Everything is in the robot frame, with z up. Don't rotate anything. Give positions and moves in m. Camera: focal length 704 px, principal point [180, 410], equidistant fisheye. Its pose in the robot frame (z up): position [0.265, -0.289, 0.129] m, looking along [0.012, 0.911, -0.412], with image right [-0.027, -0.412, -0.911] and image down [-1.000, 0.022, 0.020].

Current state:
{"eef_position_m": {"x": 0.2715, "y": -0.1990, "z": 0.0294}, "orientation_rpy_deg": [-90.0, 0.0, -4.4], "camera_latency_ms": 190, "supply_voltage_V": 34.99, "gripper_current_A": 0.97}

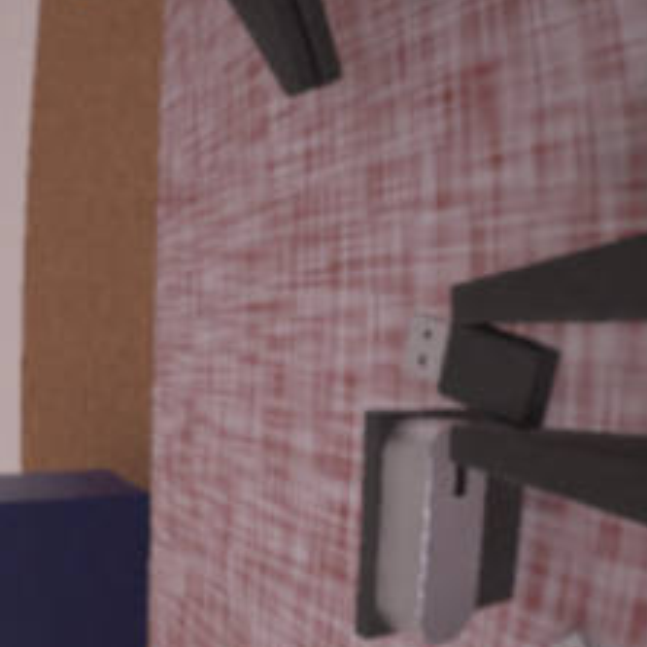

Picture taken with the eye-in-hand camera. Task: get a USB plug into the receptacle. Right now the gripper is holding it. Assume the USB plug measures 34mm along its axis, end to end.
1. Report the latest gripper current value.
0.97 A
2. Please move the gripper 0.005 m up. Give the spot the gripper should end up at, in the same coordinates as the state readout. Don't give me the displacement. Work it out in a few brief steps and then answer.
Now at {"x": 0.2715, "y": -0.1990, "z": 0.0294}
Move by {"x": 0.0000, "y": 0.0000, "z": 0.0050}
x: 0.2715 + 0.0000 = 0.2715
y: -0.1990 + 0.0000 = -0.1990
z: 0.0294 + 0.0050 = 0.0344
So: {"x": 0.2715, "y": -0.1990, "z": 0.0344}
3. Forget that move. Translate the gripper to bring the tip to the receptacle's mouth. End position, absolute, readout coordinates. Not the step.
{"x": 0.2418, "y": -0.1856, "z": 0.0016}
